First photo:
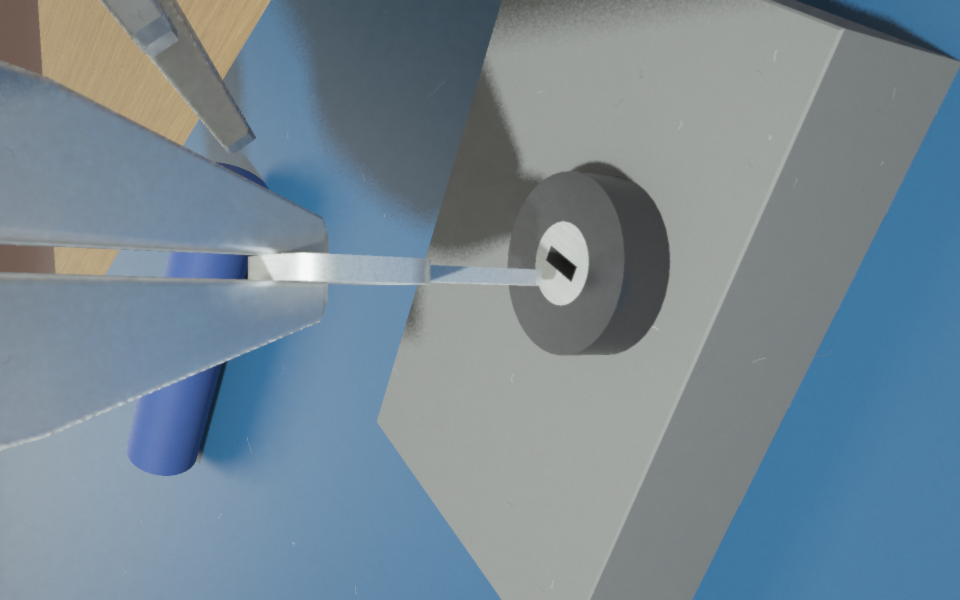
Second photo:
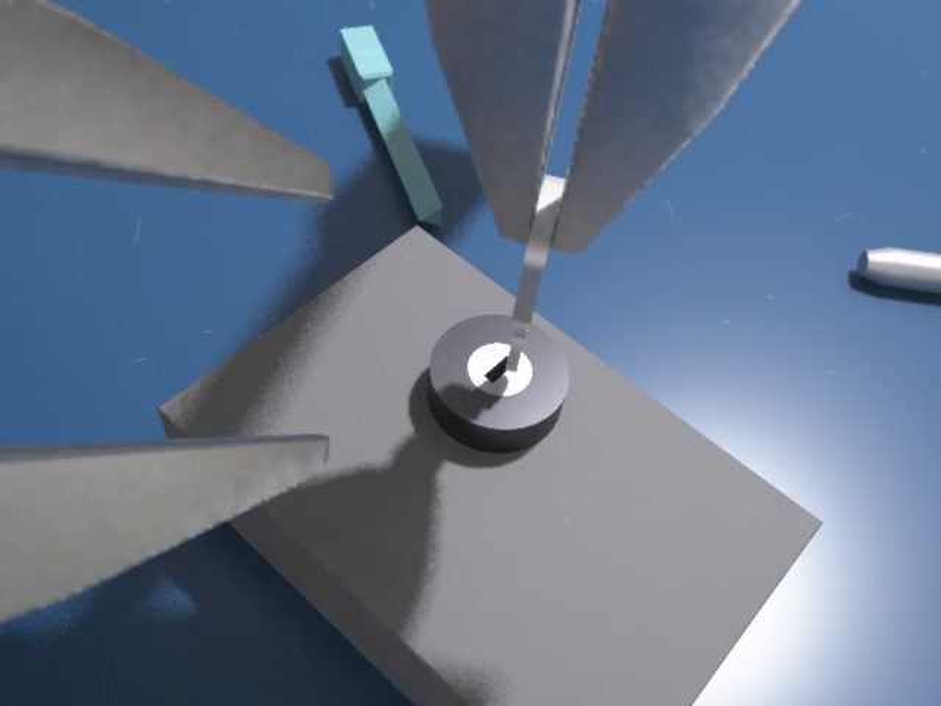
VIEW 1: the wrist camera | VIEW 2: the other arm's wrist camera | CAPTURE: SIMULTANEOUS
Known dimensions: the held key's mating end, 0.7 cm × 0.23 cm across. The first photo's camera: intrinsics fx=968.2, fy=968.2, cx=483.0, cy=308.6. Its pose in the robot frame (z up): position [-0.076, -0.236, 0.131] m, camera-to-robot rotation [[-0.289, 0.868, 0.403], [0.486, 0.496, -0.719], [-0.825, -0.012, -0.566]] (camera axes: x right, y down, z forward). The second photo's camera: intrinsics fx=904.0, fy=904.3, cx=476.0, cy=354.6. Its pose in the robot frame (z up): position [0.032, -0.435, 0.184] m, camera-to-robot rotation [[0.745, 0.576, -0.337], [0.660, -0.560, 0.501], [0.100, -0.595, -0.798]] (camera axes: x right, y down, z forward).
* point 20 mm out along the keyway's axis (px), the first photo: [452, 258]
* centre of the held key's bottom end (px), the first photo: [537, 278]

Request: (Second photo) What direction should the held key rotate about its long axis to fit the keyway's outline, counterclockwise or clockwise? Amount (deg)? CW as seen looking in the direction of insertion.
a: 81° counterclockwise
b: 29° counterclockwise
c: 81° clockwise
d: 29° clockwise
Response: d

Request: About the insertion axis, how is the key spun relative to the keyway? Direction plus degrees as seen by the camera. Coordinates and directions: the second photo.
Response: CCW 29°
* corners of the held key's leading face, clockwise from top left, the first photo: [533, 270], [541, 270], [541, 285], [533, 285]
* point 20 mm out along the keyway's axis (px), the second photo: [512, 306]
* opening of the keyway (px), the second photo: [499, 369]
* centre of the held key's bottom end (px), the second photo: [511, 367]

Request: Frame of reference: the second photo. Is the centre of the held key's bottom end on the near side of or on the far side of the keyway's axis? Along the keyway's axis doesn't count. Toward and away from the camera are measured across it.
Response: near side

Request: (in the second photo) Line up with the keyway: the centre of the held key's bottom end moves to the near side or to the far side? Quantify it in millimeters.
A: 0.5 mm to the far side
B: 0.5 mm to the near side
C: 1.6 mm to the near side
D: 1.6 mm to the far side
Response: D
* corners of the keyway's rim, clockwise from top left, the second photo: [483, 375], [506, 355], [516, 362], [493, 383]
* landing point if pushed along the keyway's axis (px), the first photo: [555, 278]
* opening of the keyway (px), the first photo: [561, 263]

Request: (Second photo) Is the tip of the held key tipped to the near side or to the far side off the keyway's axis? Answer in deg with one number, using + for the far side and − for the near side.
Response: 0
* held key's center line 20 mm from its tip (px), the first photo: [426, 273]
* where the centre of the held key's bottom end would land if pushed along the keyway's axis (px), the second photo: [509, 377]
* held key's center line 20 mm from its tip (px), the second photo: [526, 303]
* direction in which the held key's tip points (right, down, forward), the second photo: [-0.10, 0.59, 0.80]
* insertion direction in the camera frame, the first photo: [0.82, 0.01, 0.57]

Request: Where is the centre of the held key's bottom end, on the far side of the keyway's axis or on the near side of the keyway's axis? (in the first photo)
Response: far side

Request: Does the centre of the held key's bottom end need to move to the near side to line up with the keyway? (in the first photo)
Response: yes
